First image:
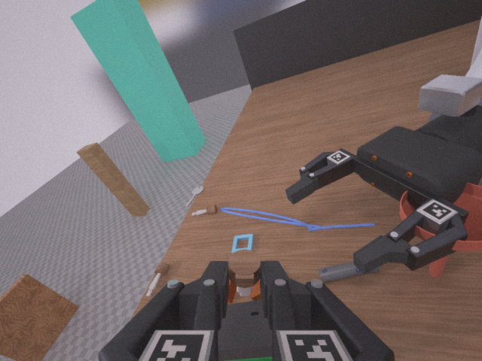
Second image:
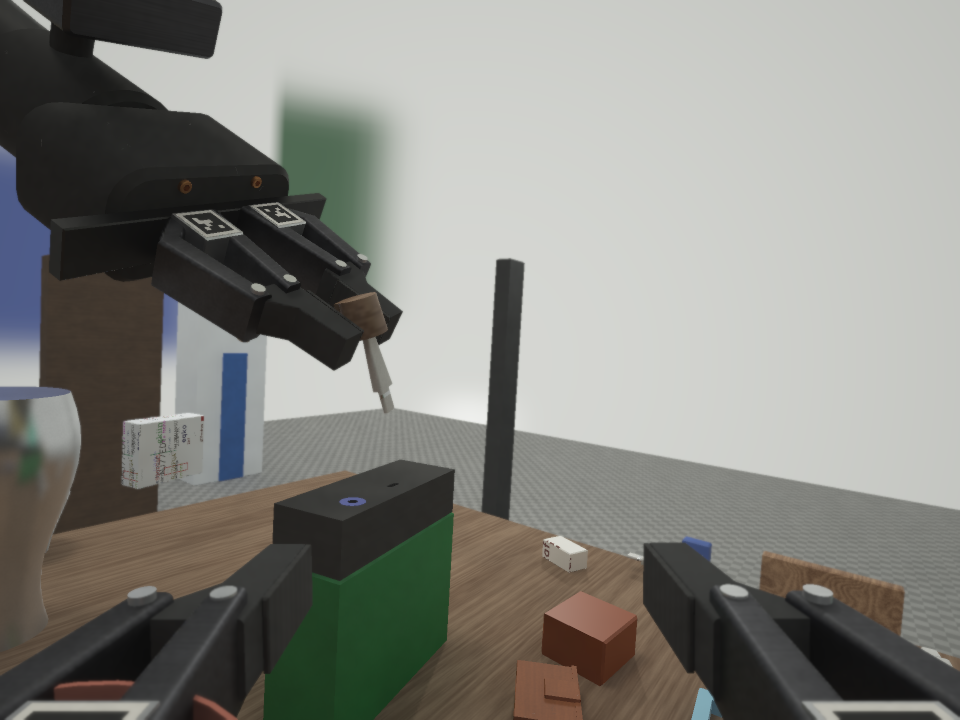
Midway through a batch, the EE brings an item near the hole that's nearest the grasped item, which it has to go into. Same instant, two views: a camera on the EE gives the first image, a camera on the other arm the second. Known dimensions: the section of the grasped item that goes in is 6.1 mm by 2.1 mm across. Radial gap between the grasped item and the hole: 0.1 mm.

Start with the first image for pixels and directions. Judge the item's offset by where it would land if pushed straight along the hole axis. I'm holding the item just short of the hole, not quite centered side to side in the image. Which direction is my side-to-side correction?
Leftward.

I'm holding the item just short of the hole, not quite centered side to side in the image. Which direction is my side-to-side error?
Rightward.

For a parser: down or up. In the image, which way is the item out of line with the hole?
down

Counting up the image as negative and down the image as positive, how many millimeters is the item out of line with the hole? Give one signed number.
+2 mm

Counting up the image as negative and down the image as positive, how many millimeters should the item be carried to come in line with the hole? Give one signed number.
-2 mm

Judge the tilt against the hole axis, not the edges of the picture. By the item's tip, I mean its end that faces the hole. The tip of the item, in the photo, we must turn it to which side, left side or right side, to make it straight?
right

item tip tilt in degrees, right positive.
-18

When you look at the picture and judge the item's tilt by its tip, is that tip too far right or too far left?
The tip is too far left.

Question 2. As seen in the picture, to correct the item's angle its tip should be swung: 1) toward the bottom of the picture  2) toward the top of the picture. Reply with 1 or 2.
1
